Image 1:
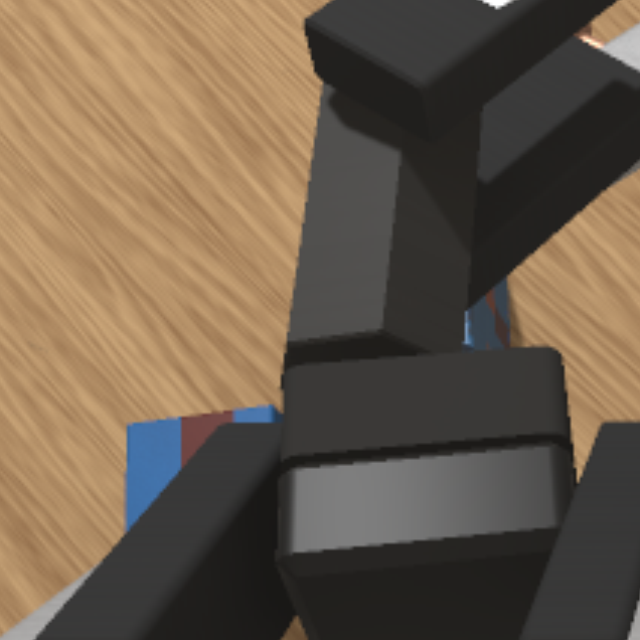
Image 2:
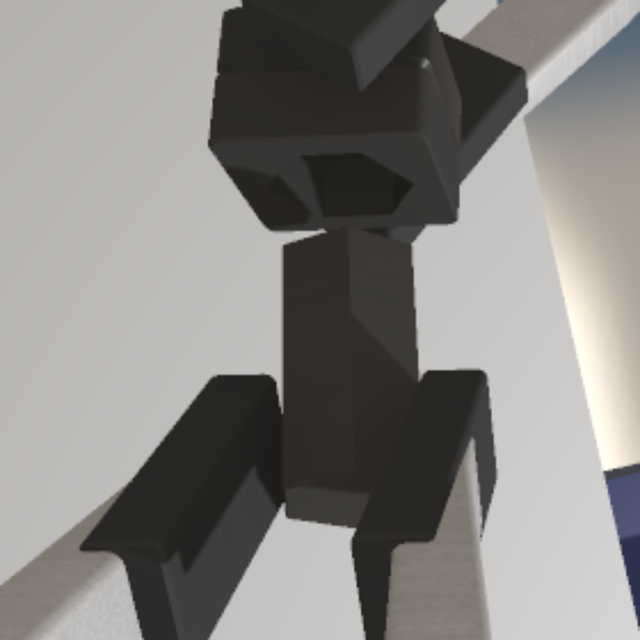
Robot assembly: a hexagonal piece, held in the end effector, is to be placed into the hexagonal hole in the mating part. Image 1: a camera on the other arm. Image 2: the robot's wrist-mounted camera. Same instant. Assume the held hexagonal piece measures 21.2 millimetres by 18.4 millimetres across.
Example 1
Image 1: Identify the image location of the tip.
(370, 381)
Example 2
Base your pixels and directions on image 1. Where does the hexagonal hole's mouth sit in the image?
(442, 437)
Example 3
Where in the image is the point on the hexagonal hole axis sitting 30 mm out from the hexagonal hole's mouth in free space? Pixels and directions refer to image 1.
(436, 231)
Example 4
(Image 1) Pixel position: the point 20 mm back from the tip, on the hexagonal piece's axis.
(386, 234)
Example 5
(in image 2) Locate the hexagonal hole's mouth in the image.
(341, 186)
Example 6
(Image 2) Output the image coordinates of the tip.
(348, 262)
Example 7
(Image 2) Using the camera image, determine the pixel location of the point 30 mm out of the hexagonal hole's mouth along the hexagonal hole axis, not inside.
(329, 374)
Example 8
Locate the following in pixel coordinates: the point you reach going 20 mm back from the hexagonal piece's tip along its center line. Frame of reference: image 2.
(351, 378)
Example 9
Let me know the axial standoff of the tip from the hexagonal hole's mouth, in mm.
9
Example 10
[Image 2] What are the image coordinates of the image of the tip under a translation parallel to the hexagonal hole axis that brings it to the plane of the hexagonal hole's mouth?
(351, 211)
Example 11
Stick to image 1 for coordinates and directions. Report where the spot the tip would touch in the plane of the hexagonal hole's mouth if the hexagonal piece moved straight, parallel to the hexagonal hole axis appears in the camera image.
(369, 446)
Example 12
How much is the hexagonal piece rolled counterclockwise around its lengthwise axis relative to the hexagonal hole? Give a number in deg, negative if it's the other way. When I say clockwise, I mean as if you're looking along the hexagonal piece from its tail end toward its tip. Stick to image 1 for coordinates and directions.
15.6
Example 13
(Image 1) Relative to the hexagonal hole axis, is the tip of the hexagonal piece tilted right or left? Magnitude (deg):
5.2 degrees left
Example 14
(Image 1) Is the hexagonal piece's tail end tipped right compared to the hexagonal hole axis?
Yes
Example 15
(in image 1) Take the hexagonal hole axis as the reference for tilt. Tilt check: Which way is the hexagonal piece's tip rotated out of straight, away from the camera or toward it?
The tip is rotated 6.7° away from the camera.
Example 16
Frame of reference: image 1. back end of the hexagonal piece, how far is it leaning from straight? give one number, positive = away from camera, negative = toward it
-6.7°
